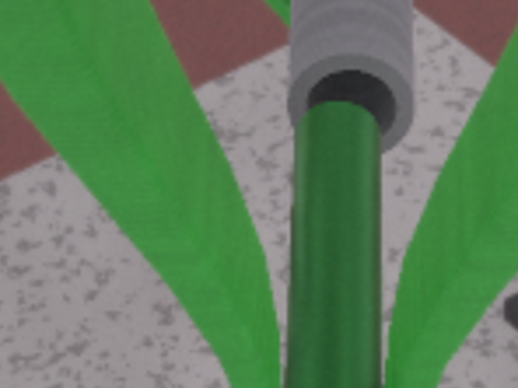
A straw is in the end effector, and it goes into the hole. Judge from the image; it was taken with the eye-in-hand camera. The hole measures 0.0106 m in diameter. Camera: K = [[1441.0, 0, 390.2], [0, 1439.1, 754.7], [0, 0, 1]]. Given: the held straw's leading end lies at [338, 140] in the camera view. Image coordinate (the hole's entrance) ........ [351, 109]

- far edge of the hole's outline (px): [350, 146]
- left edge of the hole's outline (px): [305, 108]
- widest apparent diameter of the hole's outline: 91 px
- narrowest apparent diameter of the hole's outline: 76 px
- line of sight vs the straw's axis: 36.3 degrees
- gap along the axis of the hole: 5.5 mm
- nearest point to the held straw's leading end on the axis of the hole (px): [350, 143]
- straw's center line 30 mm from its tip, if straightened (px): [335, 344]
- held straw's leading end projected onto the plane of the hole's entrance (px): [338, 106]

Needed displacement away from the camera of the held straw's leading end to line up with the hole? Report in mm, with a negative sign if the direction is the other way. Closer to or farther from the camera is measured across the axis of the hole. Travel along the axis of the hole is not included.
0.4

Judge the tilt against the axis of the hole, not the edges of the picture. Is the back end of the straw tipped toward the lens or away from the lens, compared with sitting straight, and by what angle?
Toward the lens, 5.0°
